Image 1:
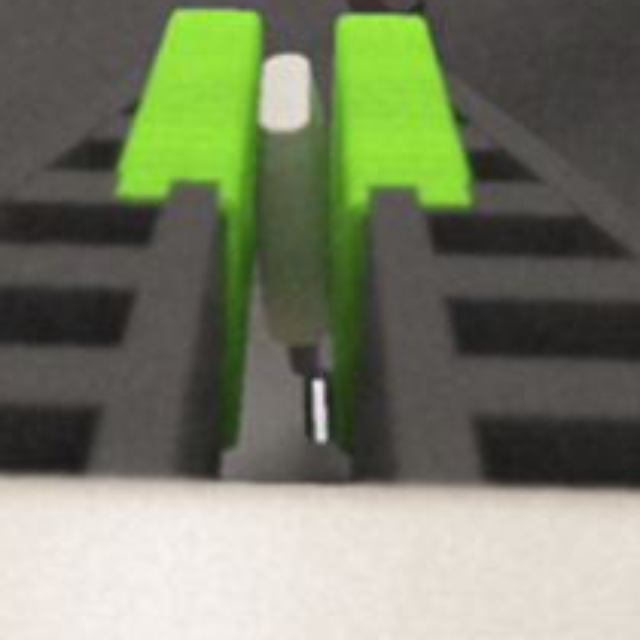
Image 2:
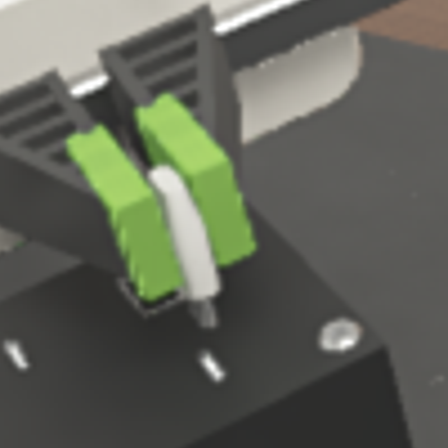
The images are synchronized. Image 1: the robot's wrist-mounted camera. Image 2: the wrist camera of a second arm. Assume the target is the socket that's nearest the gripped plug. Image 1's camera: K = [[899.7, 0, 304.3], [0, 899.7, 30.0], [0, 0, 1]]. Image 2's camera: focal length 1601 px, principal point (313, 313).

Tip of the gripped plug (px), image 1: (304, 337)
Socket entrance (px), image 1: (320, 403)
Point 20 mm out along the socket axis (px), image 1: (325, 224)
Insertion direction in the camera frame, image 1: [-0.01, 0.90, 0.43]
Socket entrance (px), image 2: (211, 363)
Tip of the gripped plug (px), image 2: (203, 317)
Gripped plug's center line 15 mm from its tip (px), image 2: (182, 237)
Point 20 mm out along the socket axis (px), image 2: (178, 268)
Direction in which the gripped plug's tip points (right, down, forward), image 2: [0.19, 0.83, 0.52]
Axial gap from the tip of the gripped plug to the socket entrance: 0.87 cm
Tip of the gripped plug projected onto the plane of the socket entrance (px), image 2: (217, 357)
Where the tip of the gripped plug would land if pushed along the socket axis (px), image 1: (303, 410)
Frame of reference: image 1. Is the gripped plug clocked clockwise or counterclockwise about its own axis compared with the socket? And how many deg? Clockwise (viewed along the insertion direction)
2 degrees clockwise
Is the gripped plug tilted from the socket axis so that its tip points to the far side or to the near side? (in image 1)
Far side
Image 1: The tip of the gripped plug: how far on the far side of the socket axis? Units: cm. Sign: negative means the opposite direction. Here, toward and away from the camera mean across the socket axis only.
-0.09
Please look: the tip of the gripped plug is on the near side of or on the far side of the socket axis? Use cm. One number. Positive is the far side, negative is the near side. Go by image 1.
-0.09
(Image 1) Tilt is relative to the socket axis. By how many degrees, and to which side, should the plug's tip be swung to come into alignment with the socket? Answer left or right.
4 degrees, left
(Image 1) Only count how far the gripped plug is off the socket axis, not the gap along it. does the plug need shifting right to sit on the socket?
yes
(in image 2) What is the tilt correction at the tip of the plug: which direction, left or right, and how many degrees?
Right, 3°
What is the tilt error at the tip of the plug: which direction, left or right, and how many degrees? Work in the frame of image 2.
Left, 3°
